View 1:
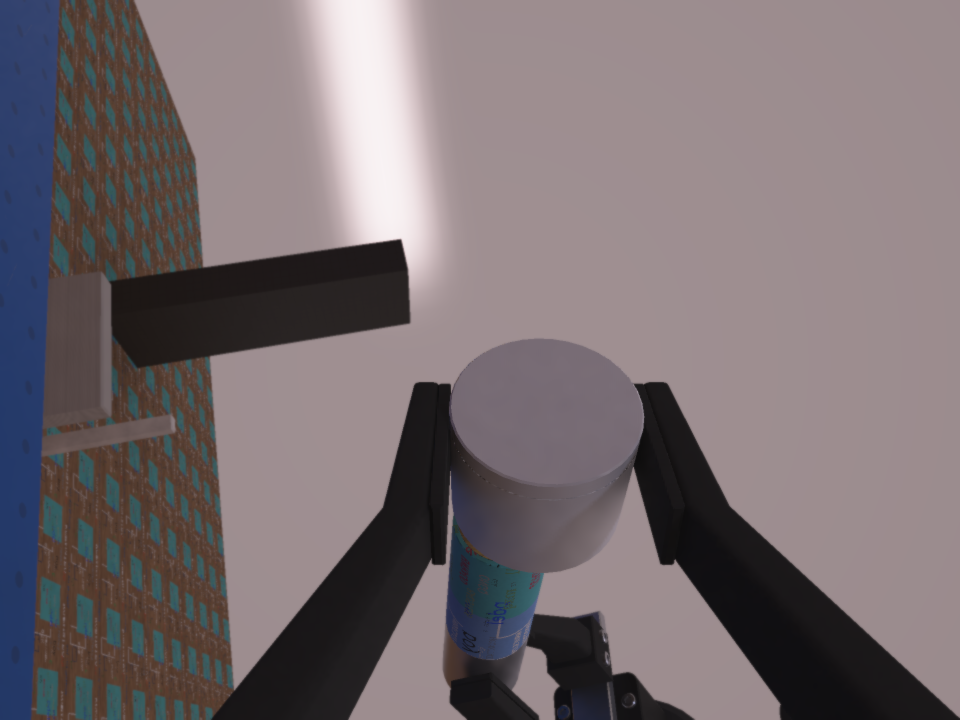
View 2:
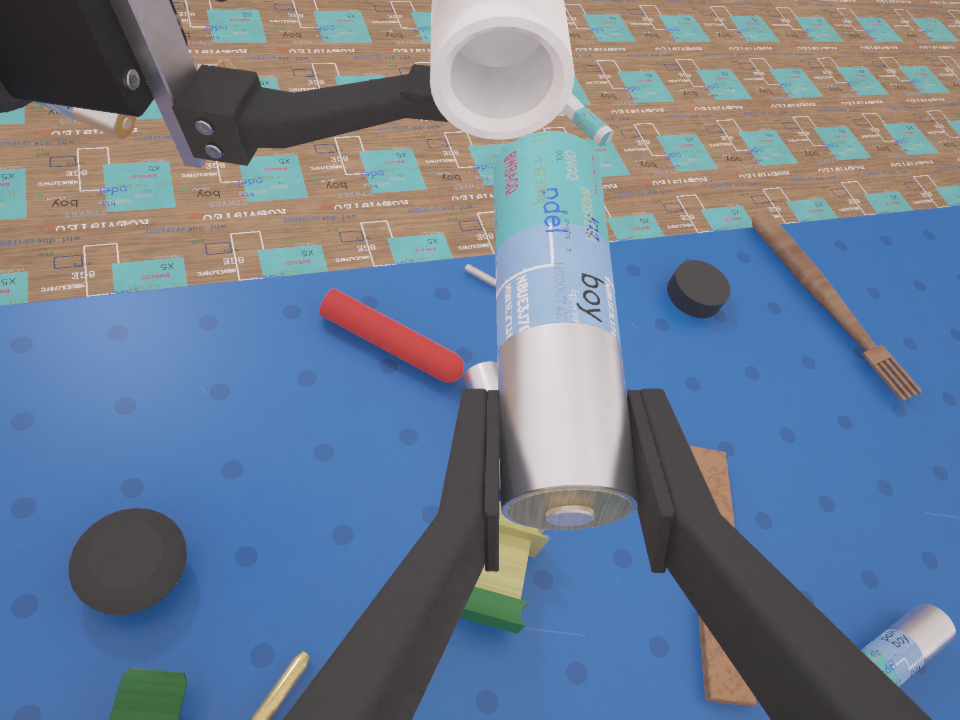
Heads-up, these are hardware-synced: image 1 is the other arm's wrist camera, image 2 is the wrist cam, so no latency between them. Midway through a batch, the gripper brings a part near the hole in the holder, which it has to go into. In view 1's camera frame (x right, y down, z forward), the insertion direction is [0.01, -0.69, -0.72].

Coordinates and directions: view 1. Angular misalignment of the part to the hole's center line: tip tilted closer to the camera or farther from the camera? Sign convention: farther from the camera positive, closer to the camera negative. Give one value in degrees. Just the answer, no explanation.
+1
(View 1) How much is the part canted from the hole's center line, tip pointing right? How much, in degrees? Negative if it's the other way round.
+3
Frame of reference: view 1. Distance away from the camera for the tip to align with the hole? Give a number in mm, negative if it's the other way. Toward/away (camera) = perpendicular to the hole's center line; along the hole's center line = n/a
-7.3
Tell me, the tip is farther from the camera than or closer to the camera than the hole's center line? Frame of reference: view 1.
Farther
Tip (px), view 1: [503, 521]
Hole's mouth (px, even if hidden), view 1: [535, 496]
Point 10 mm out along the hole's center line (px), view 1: [532, 526]
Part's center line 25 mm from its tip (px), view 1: [494, 581]
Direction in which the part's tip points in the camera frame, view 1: [0.07, -0.71, -0.71]
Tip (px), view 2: [546, 169]
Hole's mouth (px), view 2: [502, 82]
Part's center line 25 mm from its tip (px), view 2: [553, 272]
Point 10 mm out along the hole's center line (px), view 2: [504, 114]
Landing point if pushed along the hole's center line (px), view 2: [539, 100]
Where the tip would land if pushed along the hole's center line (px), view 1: [507, 459]
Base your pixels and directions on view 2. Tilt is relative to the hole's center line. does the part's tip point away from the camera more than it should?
no
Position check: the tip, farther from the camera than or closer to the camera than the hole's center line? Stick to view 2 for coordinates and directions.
Farther
